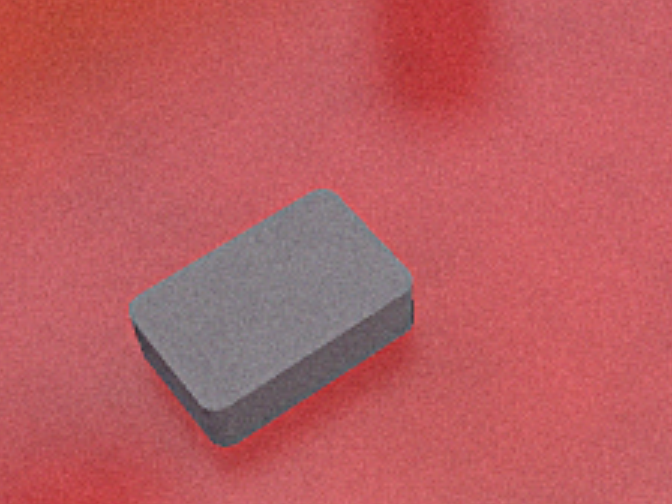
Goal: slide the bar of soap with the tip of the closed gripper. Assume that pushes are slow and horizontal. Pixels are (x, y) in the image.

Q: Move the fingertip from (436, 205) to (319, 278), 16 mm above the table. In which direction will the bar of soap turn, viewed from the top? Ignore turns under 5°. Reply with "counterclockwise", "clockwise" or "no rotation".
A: no rotation
